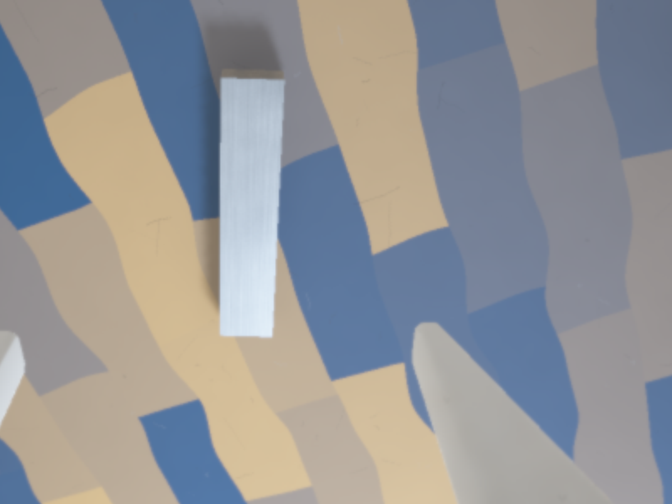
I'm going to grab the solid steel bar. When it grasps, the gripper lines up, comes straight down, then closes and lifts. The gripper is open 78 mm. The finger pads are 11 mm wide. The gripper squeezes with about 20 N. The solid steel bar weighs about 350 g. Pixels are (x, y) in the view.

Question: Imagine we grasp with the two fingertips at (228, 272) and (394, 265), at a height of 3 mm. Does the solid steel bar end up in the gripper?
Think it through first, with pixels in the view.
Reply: Way in: a finger hits the solid steel bar at (220, 279).
Answer: No.
